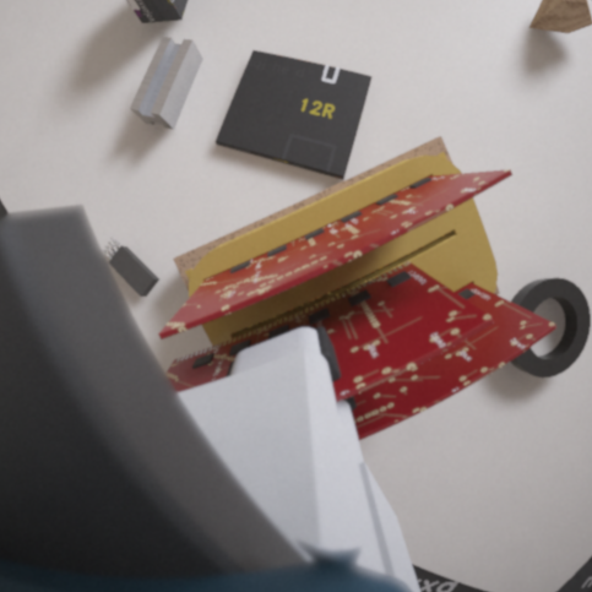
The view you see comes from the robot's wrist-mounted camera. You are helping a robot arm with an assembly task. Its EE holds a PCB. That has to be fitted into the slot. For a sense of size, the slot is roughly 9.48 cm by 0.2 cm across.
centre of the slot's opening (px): (346, 288)
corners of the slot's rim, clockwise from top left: (235, 332), (449, 232), (451, 237), (238, 337)
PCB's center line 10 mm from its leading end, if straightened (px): (288, 328)
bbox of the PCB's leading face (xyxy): [179, 263, 404, 360]
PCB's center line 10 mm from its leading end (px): (288, 329)

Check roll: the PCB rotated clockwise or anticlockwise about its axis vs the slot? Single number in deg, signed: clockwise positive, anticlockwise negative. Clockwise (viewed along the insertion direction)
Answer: 0
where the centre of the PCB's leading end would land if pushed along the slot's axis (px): (288, 312)
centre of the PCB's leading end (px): (288, 318)

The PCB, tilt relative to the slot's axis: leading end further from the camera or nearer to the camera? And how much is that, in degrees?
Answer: nearer, 1 degree

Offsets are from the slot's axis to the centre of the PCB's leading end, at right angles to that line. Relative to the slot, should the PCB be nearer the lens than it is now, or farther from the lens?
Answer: Nearer

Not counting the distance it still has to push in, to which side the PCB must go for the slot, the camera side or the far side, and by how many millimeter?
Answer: To the camera side, 2.7 mm.
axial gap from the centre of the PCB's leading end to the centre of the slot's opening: 7.3 mm
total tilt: 1 degree
